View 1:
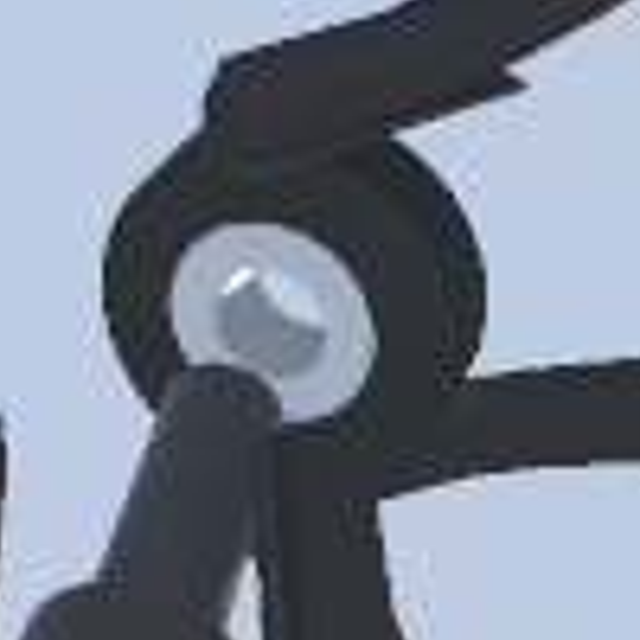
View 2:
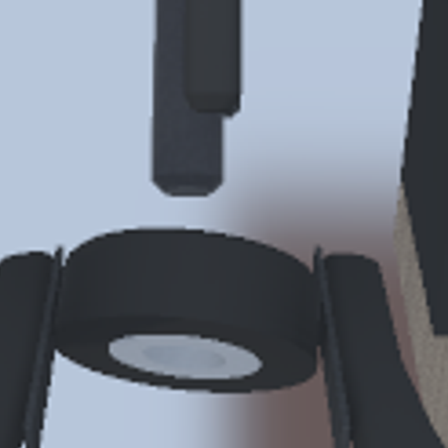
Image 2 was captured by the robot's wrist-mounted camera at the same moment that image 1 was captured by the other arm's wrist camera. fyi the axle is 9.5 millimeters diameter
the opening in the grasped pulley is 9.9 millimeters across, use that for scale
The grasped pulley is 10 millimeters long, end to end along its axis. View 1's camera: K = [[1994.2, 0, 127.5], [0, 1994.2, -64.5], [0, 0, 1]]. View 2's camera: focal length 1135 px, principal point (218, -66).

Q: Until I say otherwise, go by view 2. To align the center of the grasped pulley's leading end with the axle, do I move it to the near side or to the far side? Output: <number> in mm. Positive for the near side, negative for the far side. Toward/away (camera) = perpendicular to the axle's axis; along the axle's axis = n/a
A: -1.3

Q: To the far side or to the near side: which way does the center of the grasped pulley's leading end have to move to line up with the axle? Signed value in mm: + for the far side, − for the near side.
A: 1.3

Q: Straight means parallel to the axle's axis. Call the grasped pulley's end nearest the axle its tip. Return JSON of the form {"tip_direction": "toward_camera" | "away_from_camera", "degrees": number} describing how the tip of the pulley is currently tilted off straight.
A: {"tip_direction": "away_from_camera", "degrees": 10}

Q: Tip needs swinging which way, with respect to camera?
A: Toward the camera.

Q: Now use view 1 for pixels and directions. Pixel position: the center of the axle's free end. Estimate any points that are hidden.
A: (227, 403)

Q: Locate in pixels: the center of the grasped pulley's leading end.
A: (269, 324)

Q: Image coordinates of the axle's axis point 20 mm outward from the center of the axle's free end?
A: (274, 266)

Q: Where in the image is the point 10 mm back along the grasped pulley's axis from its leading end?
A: (309, 273)

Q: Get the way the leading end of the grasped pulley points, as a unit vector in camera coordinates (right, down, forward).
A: [-0.41, 0.27, -0.87]

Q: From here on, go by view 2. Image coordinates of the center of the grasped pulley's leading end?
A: (193, 273)

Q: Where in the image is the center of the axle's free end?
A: (187, 192)

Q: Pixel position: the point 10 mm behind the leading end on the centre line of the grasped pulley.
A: (184, 356)

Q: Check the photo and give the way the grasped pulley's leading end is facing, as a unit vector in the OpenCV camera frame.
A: [0.09, -0.81, 0.58]

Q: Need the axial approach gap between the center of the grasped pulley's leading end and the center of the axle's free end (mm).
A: 10.2 mm

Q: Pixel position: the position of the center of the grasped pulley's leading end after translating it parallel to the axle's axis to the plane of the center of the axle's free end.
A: (194, 189)

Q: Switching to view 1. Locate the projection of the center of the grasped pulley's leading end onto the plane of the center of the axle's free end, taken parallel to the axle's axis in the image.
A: (245, 397)

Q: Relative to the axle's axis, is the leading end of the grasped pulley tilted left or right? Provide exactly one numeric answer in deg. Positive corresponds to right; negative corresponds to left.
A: -11

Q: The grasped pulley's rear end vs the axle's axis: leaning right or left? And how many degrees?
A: right, 11°
